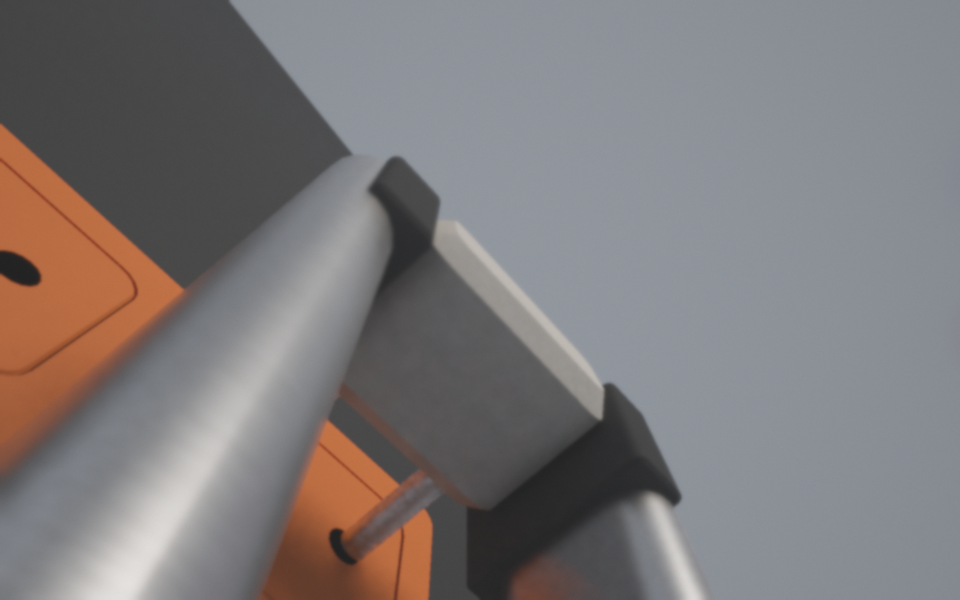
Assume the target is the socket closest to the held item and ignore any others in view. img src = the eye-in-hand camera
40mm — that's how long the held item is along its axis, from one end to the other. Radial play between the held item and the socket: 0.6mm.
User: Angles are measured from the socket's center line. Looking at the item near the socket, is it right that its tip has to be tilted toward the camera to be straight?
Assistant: No
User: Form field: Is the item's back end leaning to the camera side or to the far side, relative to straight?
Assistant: The back end leans 2° to the far side.
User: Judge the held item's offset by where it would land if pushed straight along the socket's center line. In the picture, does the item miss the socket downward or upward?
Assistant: It misses downward in the picture.
